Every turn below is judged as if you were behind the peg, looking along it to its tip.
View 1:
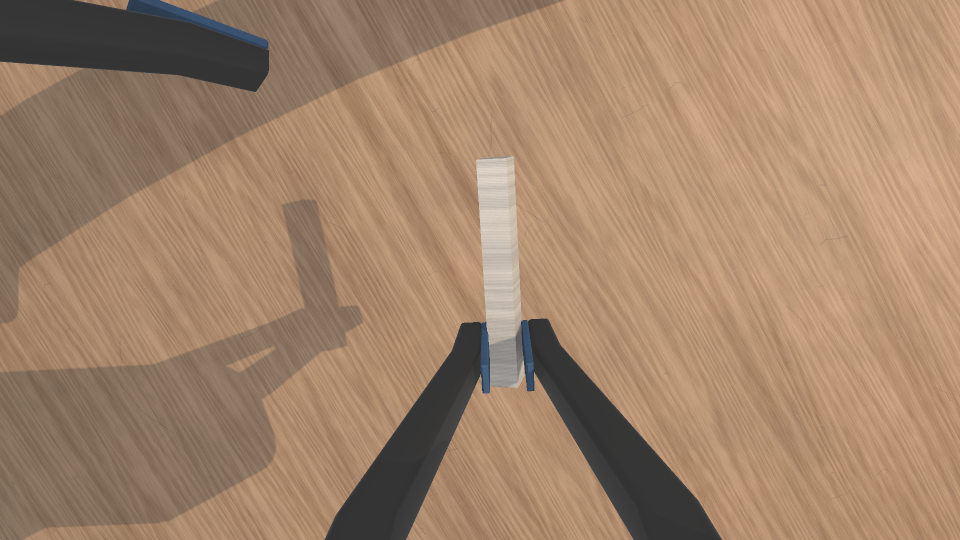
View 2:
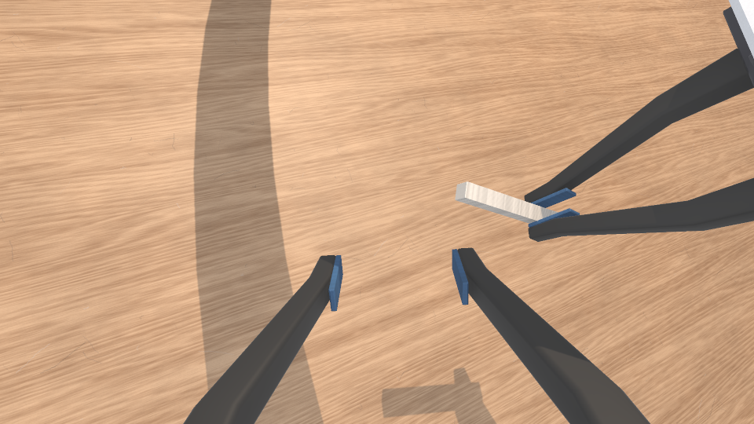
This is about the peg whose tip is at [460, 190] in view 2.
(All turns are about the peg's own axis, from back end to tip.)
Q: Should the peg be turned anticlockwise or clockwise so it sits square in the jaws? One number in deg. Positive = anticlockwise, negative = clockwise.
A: -15.5
